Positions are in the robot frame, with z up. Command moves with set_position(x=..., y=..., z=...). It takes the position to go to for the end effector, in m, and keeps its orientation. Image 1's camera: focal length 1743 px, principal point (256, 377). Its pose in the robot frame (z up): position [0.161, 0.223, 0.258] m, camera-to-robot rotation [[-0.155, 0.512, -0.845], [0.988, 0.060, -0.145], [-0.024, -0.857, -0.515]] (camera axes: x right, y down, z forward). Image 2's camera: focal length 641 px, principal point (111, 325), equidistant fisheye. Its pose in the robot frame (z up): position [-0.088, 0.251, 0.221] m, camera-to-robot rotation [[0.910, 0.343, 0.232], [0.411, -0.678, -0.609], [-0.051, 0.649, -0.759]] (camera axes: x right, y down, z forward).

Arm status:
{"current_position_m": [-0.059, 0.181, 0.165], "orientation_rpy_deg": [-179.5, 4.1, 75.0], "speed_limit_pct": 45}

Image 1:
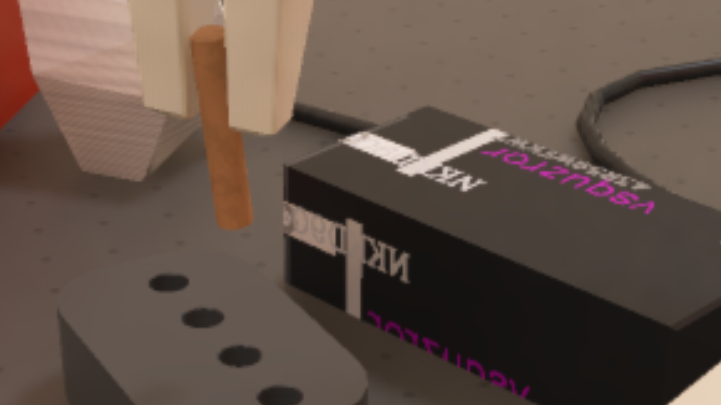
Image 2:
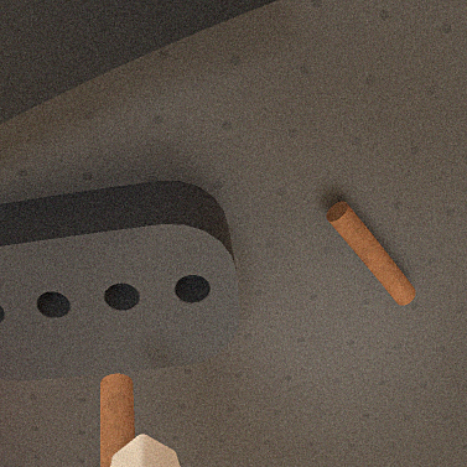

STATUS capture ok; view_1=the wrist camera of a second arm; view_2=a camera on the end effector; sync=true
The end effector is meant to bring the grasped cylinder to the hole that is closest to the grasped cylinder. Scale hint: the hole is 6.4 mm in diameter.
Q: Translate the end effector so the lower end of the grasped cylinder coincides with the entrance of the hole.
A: set_position(x=-0.059, y=0.181, z=0.143)
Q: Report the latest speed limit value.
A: 45%
